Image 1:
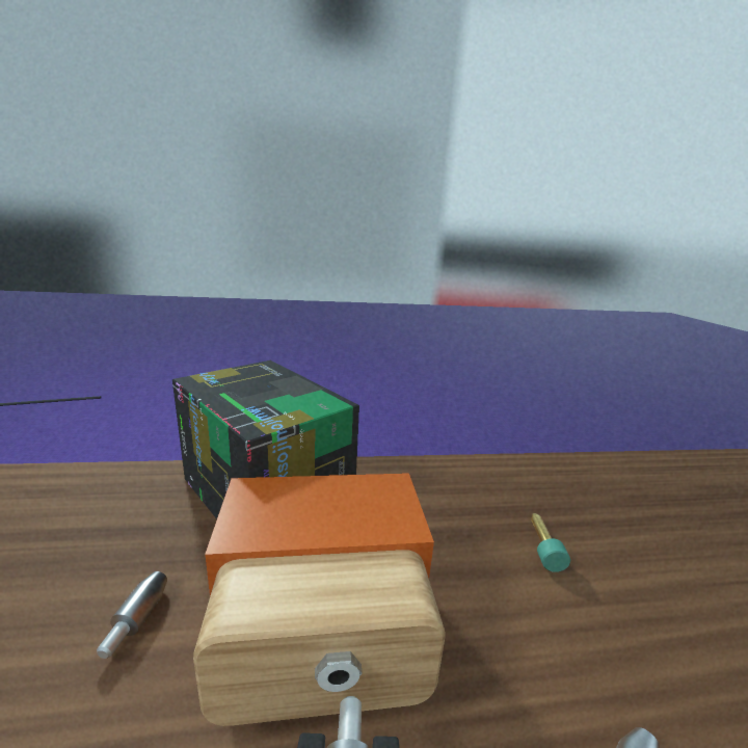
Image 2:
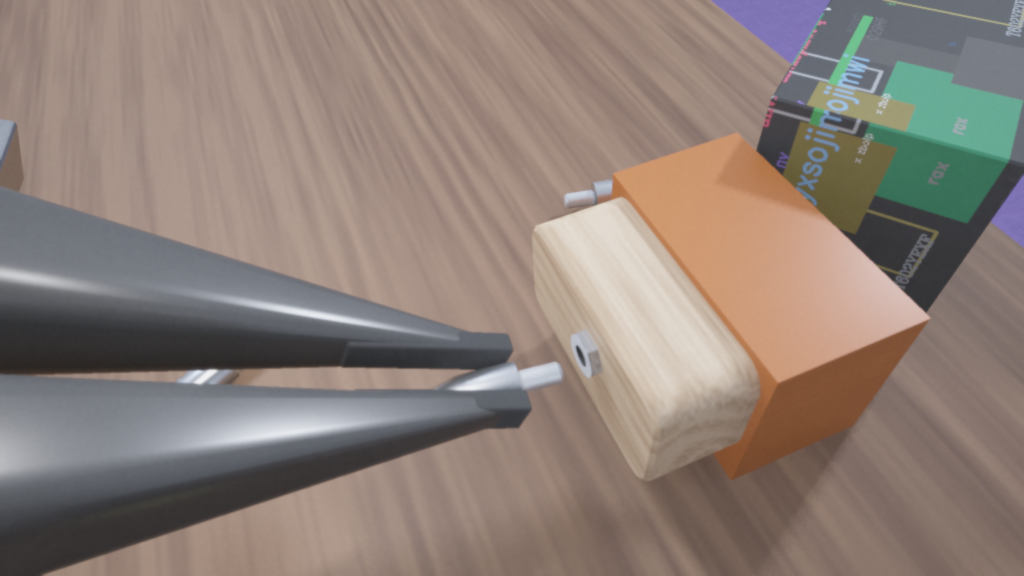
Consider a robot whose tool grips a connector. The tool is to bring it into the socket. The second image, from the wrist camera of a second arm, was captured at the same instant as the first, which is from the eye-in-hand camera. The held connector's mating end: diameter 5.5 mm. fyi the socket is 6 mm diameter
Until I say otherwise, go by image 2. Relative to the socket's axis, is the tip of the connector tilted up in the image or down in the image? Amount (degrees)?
7 degrees down

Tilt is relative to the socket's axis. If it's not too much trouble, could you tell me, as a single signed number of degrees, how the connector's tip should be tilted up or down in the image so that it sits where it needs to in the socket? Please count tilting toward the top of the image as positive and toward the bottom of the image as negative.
+7°

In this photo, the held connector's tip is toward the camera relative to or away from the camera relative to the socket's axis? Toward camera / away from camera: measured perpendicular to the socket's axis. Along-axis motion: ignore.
toward

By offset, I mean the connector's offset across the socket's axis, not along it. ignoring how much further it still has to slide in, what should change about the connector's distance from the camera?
make it farther

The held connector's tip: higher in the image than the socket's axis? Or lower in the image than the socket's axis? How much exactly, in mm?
1.9 mm lower

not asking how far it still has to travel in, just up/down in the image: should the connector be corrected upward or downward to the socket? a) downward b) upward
b
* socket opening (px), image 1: [338, 677]
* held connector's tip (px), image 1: [351, 701]
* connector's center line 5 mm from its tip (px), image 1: [350, 723]
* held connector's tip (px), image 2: [561, 371]
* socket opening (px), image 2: [581, 355]
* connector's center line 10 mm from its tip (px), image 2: [522, 381]
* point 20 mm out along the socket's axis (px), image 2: [507, 384]
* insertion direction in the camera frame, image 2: [0.92, -0.33, 0.20]
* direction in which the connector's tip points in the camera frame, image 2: [0.97, -0.23, 0.12]
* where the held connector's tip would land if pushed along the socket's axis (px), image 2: [586, 362]
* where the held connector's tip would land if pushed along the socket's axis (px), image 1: [349, 673]

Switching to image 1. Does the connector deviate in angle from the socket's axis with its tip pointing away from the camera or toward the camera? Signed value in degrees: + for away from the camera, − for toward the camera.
1
